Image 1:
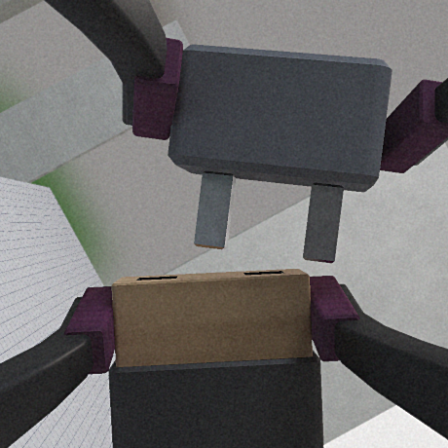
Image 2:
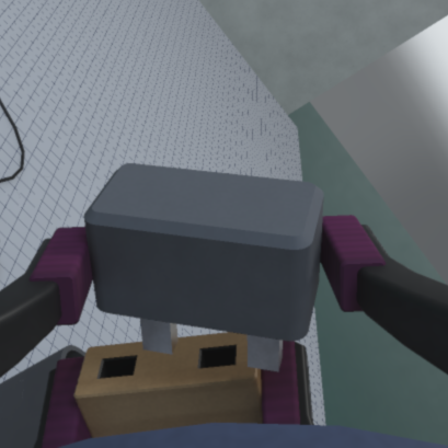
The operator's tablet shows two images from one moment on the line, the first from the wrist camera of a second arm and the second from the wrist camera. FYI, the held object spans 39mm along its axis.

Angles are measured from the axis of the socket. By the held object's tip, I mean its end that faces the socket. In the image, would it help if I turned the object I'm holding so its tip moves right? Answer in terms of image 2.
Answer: Yes
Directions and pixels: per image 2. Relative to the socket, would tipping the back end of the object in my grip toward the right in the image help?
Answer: No
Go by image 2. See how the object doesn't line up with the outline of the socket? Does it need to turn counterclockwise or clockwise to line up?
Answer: counterclockwise
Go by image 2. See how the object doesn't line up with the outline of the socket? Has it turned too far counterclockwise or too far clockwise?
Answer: clockwise
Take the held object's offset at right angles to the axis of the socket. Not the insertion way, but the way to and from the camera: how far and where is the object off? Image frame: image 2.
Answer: 6.6 mm too close to the camera
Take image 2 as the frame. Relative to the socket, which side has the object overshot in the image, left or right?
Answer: Right
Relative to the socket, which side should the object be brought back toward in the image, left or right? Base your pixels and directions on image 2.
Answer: Left
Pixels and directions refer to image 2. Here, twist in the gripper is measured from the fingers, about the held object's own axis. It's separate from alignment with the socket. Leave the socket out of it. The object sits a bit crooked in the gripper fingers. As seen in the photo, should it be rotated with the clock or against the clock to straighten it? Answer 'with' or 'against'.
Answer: against
